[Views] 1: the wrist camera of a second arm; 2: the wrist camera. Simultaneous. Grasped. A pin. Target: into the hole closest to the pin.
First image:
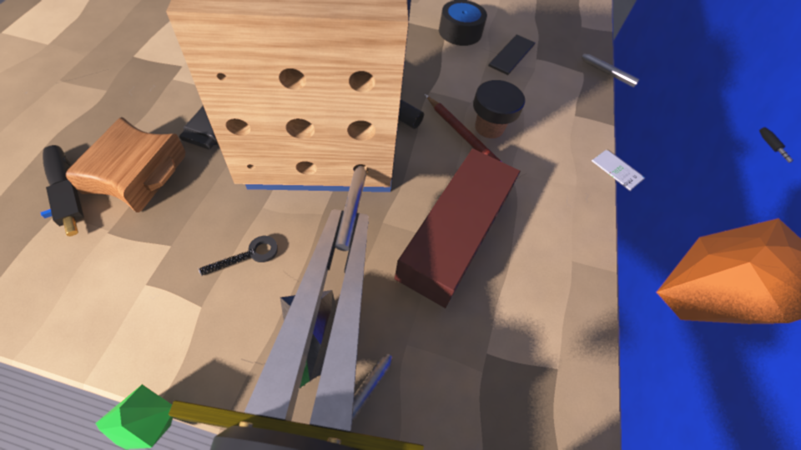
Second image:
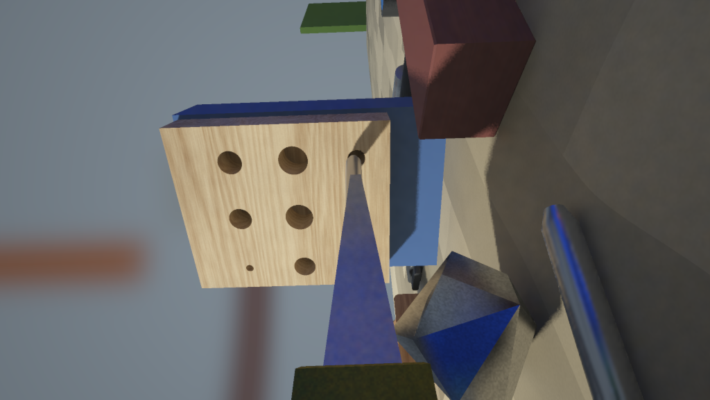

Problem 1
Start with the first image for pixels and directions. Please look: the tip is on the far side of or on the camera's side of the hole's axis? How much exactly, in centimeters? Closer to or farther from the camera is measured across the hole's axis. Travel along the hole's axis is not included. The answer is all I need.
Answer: camera's side, 0.16 cm
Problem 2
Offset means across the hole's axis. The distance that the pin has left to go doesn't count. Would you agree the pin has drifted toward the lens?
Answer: Yes
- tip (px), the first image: (361, 168)
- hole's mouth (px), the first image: (360, 169)
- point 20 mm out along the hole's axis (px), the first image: (360, 196)
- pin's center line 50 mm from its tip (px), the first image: (343, 240)
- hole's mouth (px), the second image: (356, 158)
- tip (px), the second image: (353, 158)
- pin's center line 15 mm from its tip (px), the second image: (353, 173)
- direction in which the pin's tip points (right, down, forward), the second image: [-0.02, -0.57, 0.82]
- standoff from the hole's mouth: 0.05 cm
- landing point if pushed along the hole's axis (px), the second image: (353, 158)
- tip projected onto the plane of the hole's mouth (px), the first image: (361, 167)
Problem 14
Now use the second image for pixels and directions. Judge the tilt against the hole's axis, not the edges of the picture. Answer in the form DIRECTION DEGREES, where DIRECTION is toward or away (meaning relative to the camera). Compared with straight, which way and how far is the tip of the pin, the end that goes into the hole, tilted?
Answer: toward 10
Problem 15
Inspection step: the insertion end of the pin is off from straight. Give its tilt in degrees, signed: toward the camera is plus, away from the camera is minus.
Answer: 10°
